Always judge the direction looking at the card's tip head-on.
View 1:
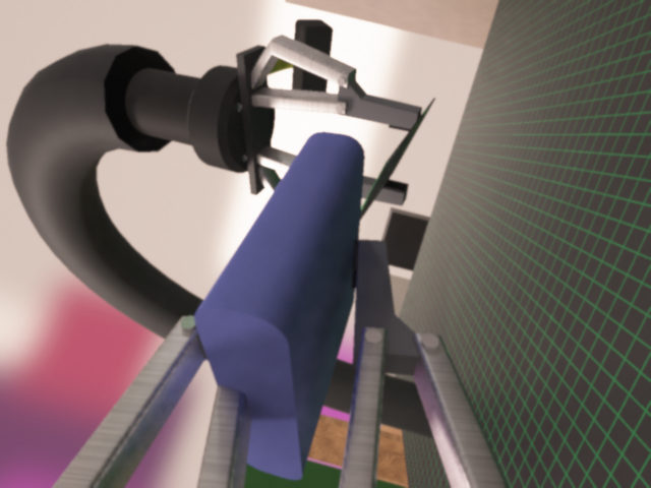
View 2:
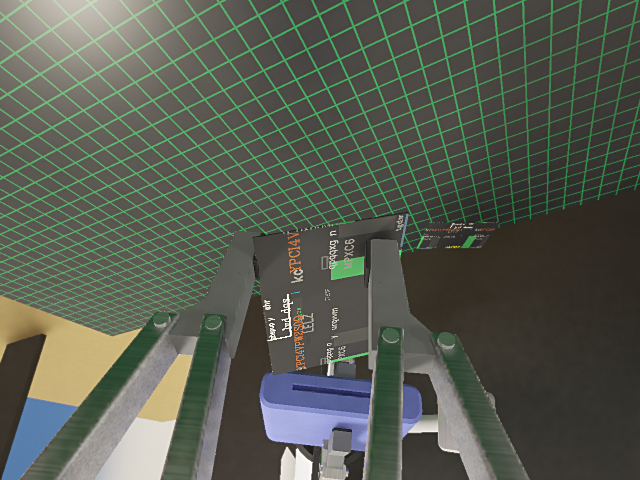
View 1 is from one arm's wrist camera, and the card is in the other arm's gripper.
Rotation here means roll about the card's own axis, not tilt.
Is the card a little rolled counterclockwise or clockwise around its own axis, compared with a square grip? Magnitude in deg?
Clockwise, 19 degrees

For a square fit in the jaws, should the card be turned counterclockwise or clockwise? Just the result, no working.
Counterclockwise

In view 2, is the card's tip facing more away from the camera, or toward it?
Away
